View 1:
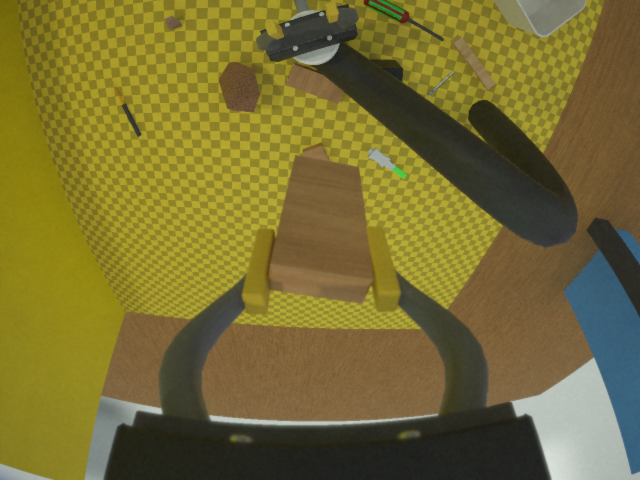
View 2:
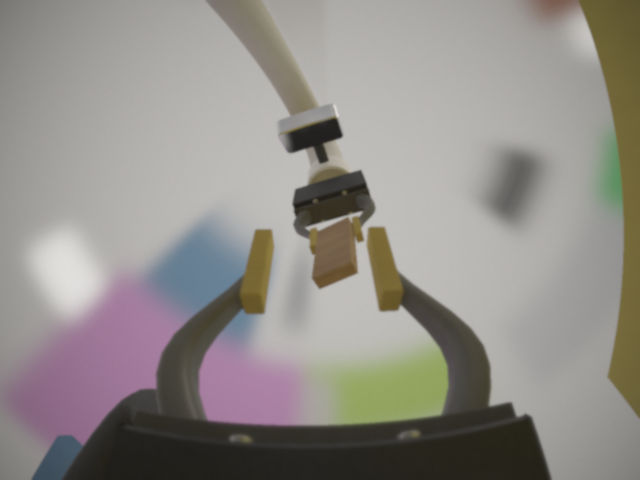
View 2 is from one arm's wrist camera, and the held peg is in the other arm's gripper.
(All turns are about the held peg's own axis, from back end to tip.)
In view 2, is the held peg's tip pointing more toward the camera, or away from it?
toward

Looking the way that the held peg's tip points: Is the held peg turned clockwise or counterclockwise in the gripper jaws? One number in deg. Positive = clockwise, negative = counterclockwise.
+12

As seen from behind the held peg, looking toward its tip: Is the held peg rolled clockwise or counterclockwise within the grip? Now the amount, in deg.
12 degrees clockwise
